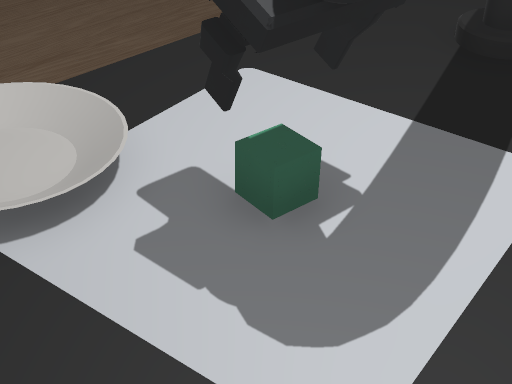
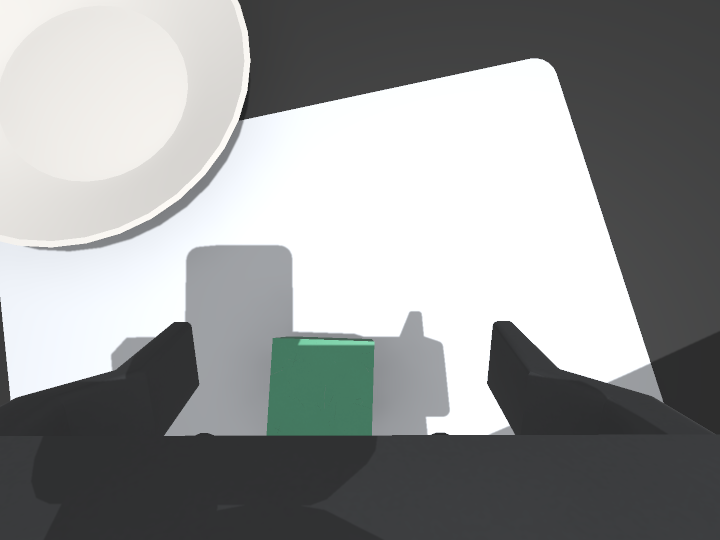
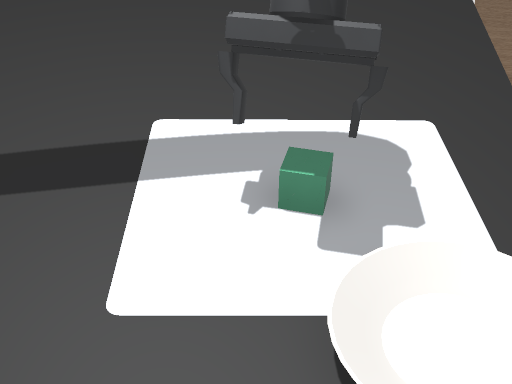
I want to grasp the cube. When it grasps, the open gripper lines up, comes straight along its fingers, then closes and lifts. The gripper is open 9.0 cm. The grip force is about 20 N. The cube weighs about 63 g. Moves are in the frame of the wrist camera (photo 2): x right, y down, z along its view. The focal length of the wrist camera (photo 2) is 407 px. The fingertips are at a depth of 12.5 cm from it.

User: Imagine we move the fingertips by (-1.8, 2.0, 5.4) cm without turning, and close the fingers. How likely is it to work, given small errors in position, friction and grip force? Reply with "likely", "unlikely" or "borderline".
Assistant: likely

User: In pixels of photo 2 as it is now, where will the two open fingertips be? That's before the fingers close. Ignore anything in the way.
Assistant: (205, 375) and (409, 375)

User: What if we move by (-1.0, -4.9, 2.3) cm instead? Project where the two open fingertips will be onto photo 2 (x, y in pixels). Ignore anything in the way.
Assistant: (194, 207) and (443, 206)

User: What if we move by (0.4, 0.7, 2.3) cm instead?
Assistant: (232, 361) and (480, 361)

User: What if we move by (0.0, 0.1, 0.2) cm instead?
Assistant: (198, 357) and (488, 356)
